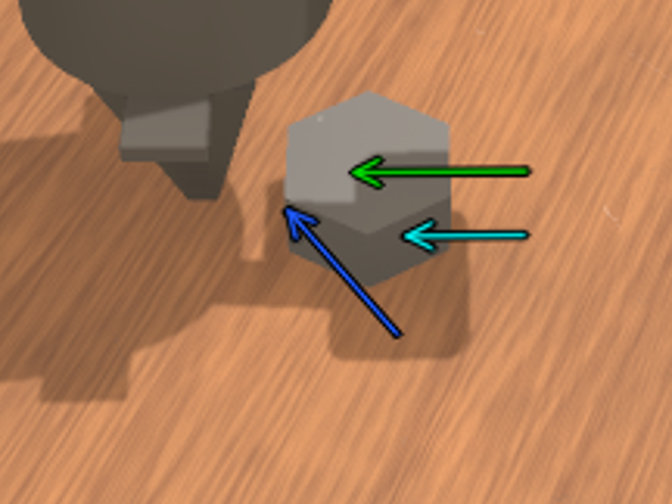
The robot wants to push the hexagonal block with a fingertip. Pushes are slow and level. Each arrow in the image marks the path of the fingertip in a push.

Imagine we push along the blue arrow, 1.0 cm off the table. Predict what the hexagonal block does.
It slides, and turns clockwise by about 50° (seen from above).
